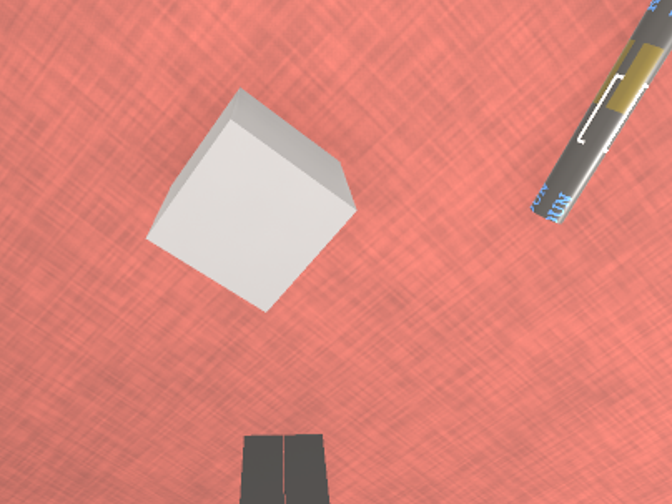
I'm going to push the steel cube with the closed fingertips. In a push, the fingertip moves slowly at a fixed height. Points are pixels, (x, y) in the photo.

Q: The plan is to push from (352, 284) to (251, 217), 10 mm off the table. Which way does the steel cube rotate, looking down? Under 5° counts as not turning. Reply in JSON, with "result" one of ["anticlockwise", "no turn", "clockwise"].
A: {"result": "clockwise"}
